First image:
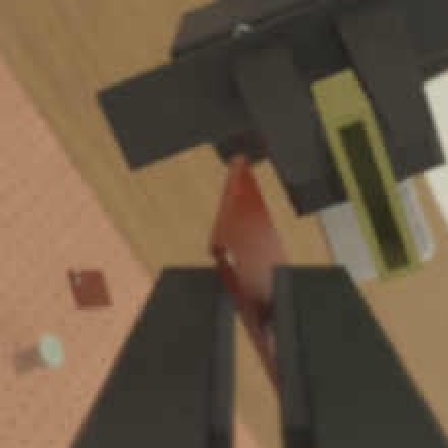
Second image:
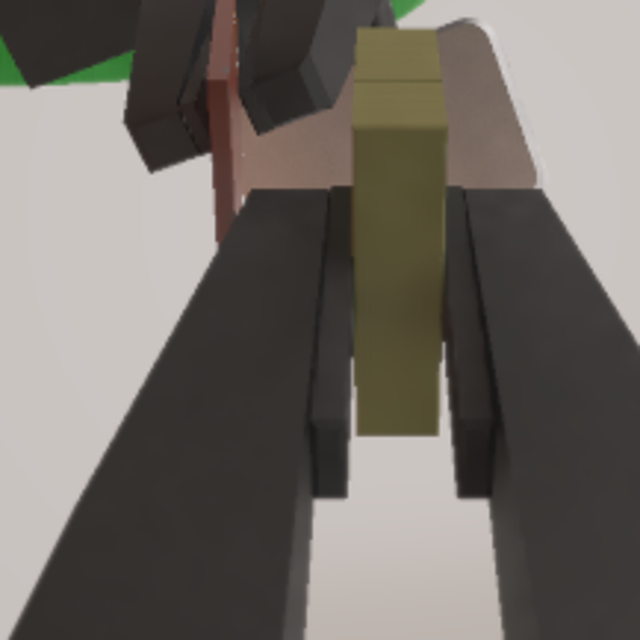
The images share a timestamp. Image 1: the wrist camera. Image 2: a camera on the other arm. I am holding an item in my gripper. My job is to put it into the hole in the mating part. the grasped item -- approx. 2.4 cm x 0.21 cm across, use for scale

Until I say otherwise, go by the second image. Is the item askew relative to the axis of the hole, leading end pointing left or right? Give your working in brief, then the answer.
Leading end at (223, 193)
30 mm back along its center line: (230, 89)
If it were straight, that would be at (251, 86)
The difference has a component of 20.8 px left
At about 8.21 px/mm, that's 20.8 / 8.21 = 2.5 mm
Its tail end leans asin(2.5 / 30) = 5° that way, so its leading end points right
=> right
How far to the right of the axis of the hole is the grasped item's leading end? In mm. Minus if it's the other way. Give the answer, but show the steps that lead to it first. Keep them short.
Leading end at (223, 193), hole at (395, 169)
Gap along the axis ≈ 0.4 mm
Pushed straight in, it lands at (223, 194)
Its miss has a component of 167.8 px left
Scale that way ≈ 10.06 px/mm
Offset = 167.8 / 10.06 = 16.7 mm
=> -16.7
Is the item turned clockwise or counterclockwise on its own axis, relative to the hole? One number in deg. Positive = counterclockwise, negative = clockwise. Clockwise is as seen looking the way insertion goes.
+1
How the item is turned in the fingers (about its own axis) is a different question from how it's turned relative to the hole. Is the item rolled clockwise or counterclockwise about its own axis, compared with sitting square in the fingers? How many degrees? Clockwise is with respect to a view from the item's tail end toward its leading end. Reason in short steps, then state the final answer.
Across its leading end, its midline runs from (213, 193) to (234, 192)
Square in the fingers, that would run from (214, 196) to (233, 189)
So it's rolled about 22° counterclockwise
=> counterclockwise, 22°
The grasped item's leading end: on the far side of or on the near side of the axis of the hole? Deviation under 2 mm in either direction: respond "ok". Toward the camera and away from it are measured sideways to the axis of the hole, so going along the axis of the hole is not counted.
far side
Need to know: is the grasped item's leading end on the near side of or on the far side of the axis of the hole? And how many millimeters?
far side, 5.0 mm
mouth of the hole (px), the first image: (375, 199)
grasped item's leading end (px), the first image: (266, 222)
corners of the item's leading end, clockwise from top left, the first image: (232, 157), (244, 152), (299, 283), (287, 287)
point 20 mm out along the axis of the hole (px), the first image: (396, 253)
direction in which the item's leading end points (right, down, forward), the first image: [0.08, -0.47, 0.88]
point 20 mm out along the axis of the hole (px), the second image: (393, 96)
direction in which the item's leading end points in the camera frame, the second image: [0.09, 0.44, -0.90]
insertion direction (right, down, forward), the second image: [0.00, 0.45, -0.89]
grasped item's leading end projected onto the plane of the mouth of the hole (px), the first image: (266, 222)
